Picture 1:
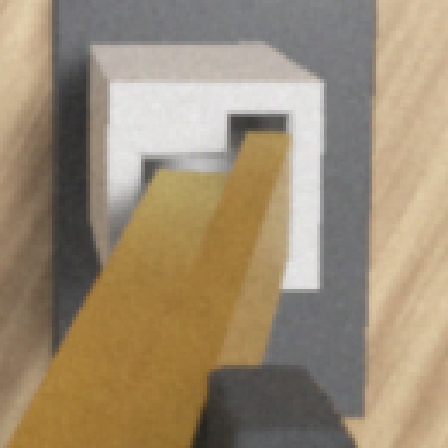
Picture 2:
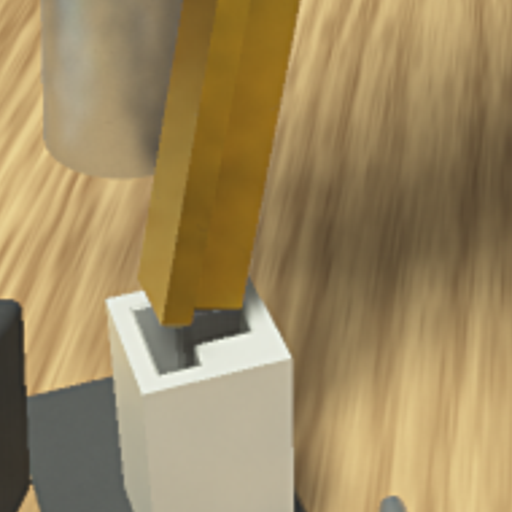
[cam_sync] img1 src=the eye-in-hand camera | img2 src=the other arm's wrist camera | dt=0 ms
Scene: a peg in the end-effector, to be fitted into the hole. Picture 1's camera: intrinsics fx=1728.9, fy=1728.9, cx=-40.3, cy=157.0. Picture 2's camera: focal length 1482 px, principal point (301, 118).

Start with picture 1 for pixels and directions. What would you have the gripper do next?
Tilt the peg's back end 14° to the right and 8° toward the top of the picture, pivoting on its tip. Then slide it straight in.
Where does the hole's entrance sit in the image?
(214, 187)
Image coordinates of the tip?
(224, 191)
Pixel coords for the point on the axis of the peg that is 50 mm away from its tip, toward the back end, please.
(163, 340)
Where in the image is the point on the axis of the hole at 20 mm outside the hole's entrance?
(234, 217)
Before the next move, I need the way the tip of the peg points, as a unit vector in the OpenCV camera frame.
[0.27, -0.29, 0.92]
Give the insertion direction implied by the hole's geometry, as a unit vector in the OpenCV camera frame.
[0.02, -0.16, 0.99]
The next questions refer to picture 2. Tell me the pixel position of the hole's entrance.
(196, 327)
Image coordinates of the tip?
(192, 305)
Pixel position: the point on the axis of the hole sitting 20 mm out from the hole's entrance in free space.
(191, 242)
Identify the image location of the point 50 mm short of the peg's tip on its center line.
(238, 52)
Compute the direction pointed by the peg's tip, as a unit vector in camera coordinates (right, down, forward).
[-0.18, 0.92, 0.34]
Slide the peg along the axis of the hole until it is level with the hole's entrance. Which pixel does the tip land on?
(194, 330)
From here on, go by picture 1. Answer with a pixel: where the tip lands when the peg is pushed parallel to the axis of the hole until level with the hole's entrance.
(219, 183)
